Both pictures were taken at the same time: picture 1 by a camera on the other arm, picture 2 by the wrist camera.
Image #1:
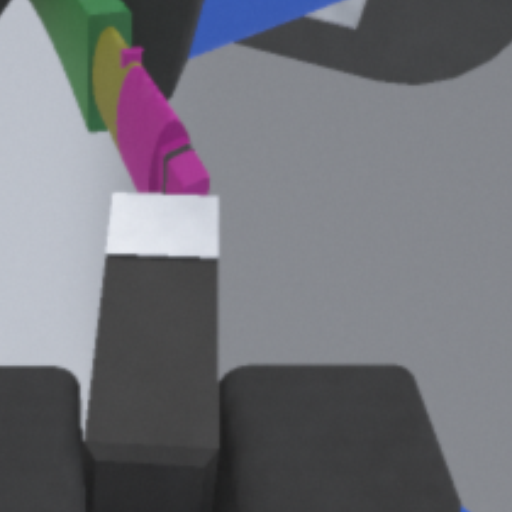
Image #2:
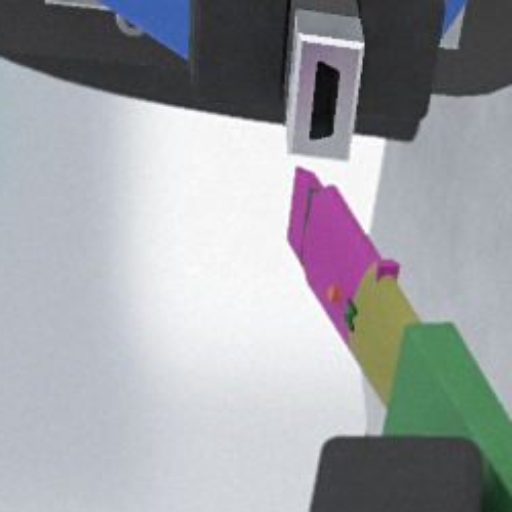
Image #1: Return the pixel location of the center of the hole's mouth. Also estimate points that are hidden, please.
(159, 274)
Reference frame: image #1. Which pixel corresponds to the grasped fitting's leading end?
(194, 222)
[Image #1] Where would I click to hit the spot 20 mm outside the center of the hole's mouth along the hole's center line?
(167, 127)
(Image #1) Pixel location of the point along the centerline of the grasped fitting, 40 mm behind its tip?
(76, 17)
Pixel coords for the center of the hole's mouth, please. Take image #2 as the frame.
(324, 102)
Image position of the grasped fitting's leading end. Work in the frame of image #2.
(300, 203)
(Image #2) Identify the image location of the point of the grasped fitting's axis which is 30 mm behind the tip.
(434, 417)
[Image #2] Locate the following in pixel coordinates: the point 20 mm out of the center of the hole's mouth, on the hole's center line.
(335, 201)
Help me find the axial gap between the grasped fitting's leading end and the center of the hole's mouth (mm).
13.2 mm
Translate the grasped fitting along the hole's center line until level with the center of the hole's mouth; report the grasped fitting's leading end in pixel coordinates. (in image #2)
(296, 139)
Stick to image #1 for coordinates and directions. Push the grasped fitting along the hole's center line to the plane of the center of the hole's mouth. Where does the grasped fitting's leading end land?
(191, 328)
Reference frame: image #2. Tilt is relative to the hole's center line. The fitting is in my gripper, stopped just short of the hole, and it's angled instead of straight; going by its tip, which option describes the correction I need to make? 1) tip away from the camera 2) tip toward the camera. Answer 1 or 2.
1
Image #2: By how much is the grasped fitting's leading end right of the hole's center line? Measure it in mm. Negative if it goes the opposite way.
-2.8
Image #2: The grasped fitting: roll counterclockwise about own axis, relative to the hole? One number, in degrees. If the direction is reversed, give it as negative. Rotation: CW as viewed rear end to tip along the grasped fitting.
-1
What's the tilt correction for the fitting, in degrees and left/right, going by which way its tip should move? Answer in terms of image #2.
15° right
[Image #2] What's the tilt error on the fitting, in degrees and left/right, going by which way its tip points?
15° left
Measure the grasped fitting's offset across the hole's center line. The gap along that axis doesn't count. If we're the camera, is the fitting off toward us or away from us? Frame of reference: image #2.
away from us
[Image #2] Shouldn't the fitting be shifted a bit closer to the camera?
Yes
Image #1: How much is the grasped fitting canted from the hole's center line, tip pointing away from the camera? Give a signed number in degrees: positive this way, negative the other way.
0
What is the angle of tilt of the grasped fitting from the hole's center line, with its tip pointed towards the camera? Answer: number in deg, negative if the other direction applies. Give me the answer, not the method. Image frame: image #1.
0
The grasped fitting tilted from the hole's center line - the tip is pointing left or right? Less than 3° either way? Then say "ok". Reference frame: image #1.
Right
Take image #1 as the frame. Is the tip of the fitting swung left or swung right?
It's swung right.
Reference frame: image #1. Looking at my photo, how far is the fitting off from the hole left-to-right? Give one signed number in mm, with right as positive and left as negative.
+2.0 mm
